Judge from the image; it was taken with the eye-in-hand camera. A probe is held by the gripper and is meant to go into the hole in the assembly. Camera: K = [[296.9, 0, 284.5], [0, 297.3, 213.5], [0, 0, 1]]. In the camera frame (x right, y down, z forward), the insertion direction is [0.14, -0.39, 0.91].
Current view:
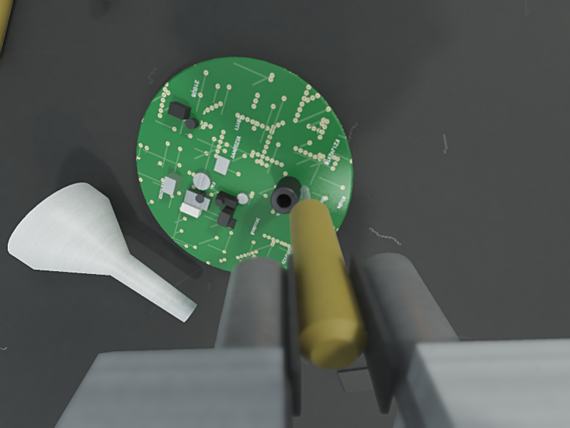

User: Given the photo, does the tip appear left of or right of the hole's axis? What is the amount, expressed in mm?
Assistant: right, 4.8 mm

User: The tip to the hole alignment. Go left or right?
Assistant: left

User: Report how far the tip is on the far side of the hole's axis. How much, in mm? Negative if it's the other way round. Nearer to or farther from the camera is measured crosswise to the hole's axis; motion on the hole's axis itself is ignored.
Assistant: -9.1

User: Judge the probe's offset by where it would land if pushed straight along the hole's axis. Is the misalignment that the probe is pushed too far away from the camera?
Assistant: No

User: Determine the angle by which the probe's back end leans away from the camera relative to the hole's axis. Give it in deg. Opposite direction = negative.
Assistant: 2.4

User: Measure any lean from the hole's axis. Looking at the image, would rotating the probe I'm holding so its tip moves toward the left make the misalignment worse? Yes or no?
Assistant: Yes

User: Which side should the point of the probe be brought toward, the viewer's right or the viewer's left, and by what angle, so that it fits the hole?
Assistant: The viewer's right, 10.3°
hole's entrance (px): (283, 201)
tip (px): (303, 185)
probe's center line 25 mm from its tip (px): (310, 220)
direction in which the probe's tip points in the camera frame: [-0.02, -0.48, 0.88]
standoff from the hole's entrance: 1.9 mm
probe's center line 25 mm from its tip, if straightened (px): (296, 212)
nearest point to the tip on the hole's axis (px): (283, 203)
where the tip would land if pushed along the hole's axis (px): (304, 183)
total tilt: 10.6 degrees
